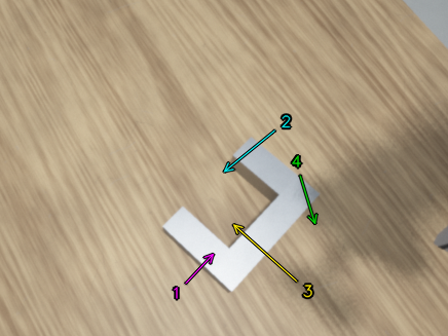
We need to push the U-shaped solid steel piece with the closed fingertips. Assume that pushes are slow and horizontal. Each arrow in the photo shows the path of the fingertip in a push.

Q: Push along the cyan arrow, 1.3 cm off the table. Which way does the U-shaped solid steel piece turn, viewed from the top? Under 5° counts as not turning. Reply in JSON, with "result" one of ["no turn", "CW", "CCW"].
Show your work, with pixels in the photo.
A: The push goes from (274, 130) to (224, 171).
In the photo, it goes mostly left.
The center of mass is at (246, 219).
The push's line passes above the center of mass.
Pushing left, above the center of mass, turns it counterclockwise.
Answer: {"result": "CCW"}
